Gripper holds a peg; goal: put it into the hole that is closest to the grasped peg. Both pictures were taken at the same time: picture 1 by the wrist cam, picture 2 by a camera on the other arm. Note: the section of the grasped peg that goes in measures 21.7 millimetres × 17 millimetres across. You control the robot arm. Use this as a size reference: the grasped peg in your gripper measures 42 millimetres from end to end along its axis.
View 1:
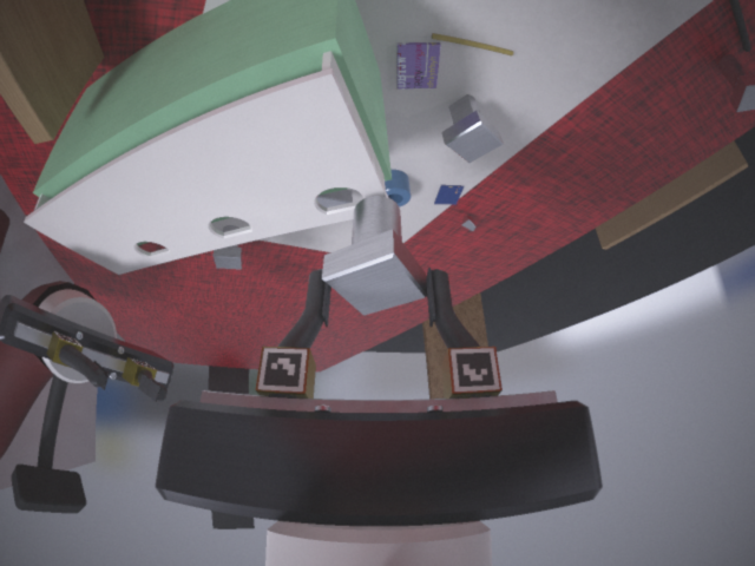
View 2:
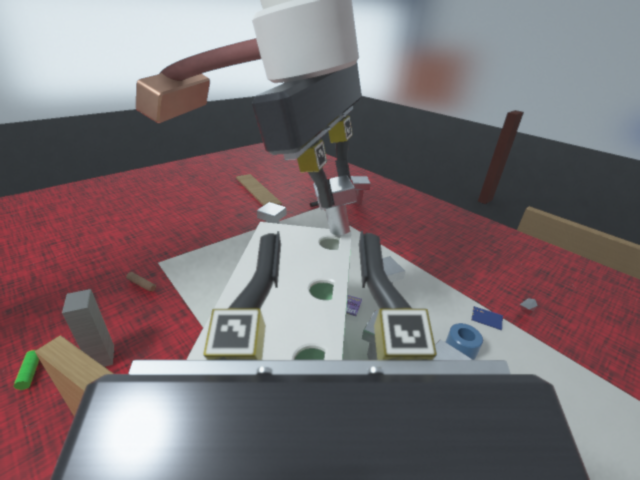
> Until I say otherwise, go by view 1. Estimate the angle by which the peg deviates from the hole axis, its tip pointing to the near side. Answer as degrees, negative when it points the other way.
-14.2

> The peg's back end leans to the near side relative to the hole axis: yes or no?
yes

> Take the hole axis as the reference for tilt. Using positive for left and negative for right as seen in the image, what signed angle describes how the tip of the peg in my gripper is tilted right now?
-3.8°

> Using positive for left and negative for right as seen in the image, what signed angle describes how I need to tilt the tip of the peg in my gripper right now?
3.8°

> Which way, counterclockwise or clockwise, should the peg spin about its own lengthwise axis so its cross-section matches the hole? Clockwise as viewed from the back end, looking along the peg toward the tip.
clockwise

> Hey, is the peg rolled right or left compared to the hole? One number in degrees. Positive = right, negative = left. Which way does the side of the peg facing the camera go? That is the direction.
-14.3

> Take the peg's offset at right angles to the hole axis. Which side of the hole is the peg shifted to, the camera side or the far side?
The far side, 2.5 mm.

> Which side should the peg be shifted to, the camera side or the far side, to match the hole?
The camera side, 2.5 mm.
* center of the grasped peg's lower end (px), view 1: (377, 213)
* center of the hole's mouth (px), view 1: (340, 202)
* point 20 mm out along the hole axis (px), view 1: (340, 240)
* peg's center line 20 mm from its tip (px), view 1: (376, 246)
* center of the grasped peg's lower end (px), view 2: (341, 228)
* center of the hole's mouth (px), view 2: (331, 242)
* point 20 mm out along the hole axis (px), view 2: (333, 222)
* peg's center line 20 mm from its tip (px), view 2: (337, 208)
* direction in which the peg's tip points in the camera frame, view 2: [0.20, 0.84, 0.51]
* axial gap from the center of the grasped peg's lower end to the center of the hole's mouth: 5.3 mm
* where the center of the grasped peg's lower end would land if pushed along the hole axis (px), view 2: (341, 233)
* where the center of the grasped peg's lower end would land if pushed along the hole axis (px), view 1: (376, 204)

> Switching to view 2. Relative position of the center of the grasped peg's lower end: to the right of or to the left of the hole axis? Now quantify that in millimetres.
7.4 mm right

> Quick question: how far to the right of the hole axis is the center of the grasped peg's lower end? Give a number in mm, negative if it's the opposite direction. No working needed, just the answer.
7.4

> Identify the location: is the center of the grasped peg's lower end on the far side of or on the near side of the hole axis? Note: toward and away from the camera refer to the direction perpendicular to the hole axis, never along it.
far side

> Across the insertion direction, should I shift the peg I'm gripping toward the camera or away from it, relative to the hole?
I should shift it toward the camera.
